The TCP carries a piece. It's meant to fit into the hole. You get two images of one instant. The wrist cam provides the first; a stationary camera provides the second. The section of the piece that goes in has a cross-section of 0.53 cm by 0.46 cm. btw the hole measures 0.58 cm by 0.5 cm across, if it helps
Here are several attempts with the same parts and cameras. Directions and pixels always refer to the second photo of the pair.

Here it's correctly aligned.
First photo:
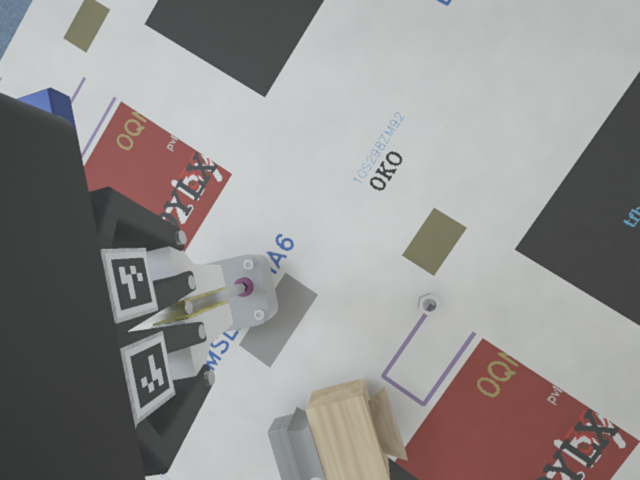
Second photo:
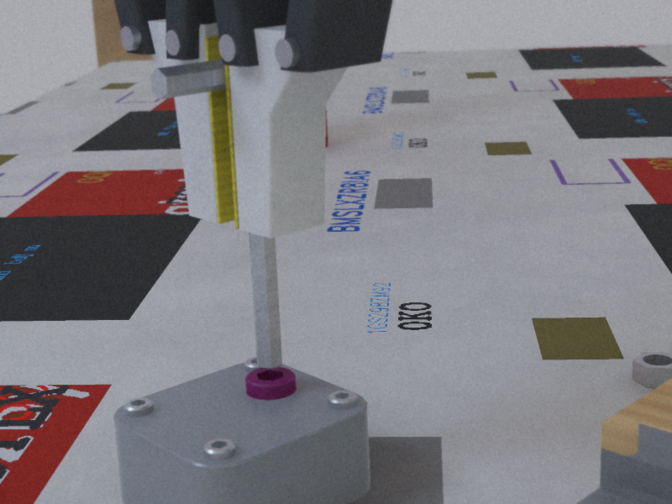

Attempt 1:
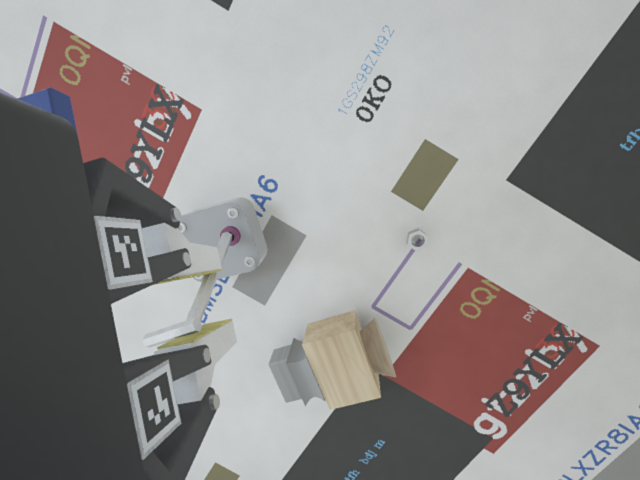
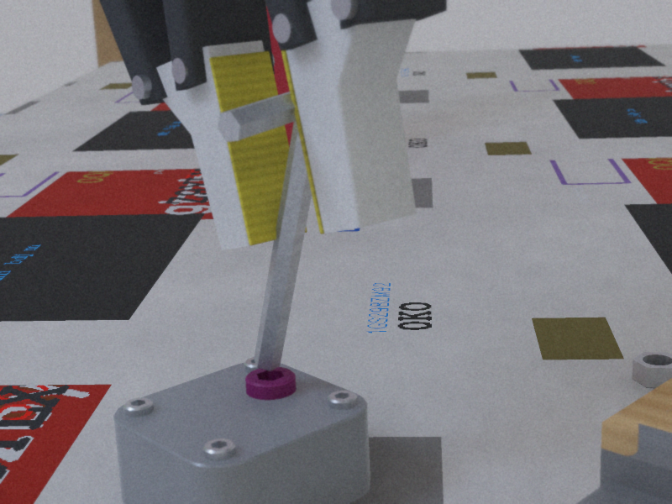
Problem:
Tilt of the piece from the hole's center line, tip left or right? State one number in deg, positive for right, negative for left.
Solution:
-11

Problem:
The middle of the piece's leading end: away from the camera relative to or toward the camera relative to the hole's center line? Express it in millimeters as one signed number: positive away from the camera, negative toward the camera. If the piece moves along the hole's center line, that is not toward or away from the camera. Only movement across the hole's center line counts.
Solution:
1.0

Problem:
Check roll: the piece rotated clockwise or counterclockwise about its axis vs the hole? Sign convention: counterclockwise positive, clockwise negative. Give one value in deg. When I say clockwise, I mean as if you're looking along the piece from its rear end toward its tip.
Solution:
8

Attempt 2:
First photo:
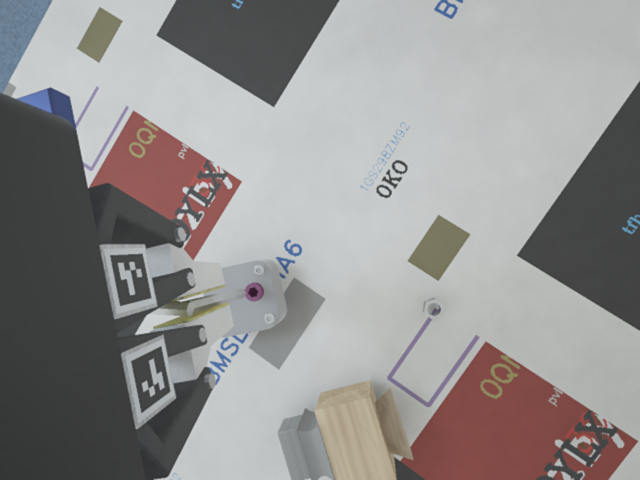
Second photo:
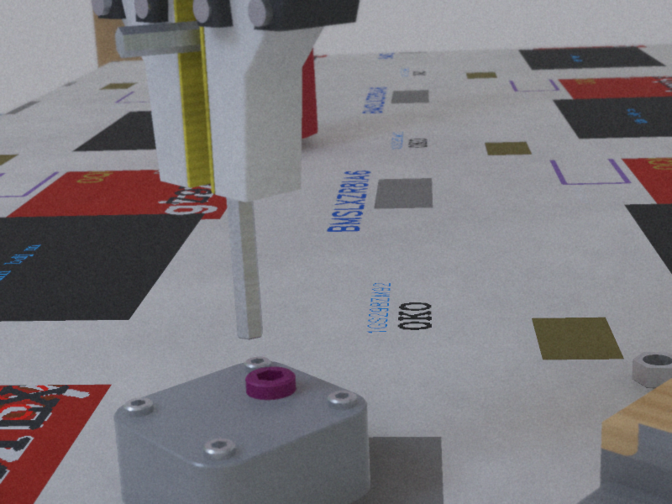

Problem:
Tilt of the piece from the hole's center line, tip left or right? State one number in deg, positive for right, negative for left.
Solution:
1

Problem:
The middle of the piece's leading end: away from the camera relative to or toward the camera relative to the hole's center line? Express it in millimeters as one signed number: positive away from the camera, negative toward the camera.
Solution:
-0.8

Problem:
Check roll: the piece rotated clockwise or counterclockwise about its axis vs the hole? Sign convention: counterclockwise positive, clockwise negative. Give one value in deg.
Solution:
-14
